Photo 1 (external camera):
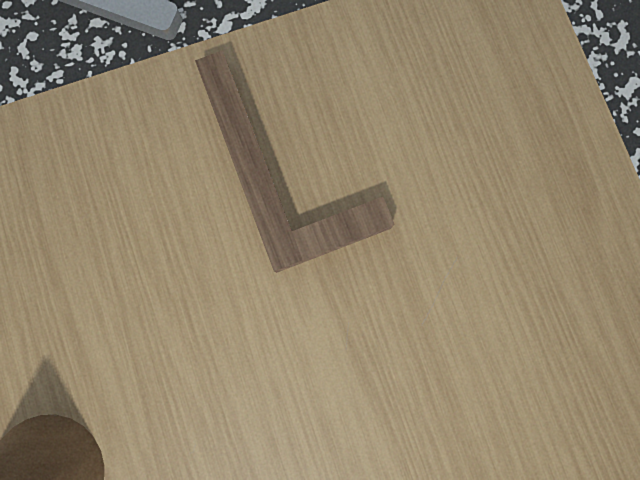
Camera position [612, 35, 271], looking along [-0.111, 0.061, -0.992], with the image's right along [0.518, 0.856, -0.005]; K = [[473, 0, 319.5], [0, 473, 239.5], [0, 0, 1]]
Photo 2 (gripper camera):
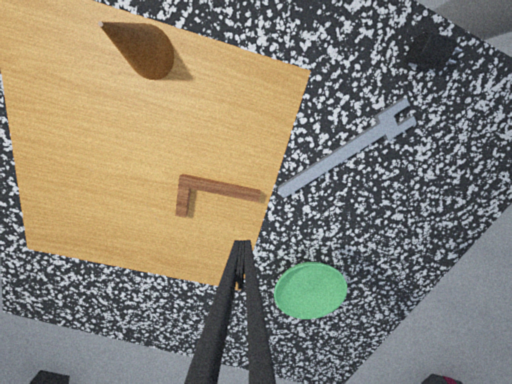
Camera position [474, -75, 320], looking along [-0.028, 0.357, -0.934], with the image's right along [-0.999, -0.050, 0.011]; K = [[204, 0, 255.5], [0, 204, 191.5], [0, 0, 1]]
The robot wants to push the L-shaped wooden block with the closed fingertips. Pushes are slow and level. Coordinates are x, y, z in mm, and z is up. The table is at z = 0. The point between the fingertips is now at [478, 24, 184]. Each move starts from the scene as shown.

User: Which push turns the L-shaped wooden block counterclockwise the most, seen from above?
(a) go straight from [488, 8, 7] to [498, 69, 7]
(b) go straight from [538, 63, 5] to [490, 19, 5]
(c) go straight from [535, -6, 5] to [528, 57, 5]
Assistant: (b)
